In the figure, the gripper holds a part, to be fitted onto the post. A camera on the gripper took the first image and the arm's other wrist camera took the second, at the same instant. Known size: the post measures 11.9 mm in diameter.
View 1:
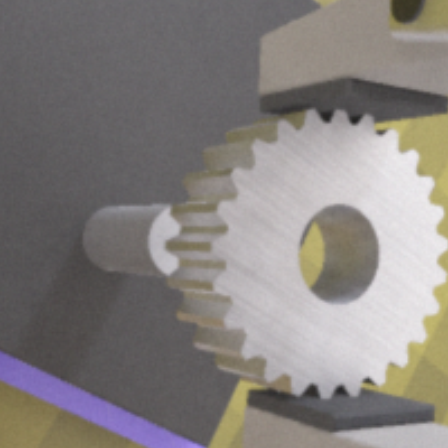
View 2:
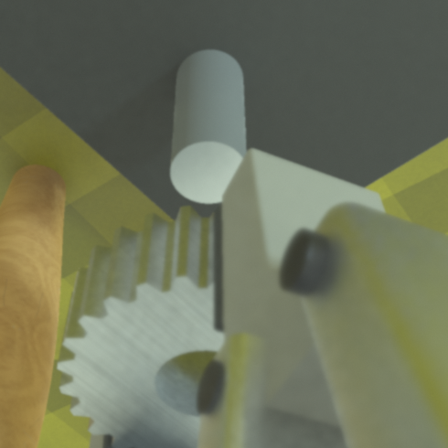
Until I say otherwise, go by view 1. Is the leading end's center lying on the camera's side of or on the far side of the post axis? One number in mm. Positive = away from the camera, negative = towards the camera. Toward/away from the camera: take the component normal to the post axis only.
1

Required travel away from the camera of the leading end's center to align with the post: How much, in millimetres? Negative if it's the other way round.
-1
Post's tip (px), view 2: (208, 173)
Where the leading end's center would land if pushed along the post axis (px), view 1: (185, 247)
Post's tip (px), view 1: (182, 241)
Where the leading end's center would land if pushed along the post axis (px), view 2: (209, 178)

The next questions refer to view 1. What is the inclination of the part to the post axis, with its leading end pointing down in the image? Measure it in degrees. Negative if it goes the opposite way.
1
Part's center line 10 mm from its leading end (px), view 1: (330, 254)
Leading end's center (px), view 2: (208, 313)
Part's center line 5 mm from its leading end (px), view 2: (207, 341)
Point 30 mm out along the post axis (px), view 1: (288, 245)
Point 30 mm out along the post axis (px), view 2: (206, 314)

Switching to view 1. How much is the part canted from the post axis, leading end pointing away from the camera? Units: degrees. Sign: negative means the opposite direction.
1
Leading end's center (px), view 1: (286, 252)
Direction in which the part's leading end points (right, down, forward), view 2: [0.05, -0.67, 0.74]

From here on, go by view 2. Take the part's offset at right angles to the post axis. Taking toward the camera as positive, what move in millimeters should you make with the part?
1 mm

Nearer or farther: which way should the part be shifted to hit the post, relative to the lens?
Nearer
